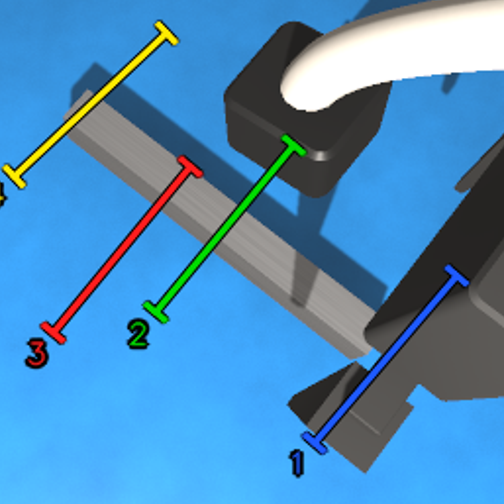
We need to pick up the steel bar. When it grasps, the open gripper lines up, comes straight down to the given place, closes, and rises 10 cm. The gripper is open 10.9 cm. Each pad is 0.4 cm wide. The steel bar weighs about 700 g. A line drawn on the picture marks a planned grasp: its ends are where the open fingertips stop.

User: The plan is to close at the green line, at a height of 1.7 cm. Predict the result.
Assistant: It's held firmly, and lifts cleanly.
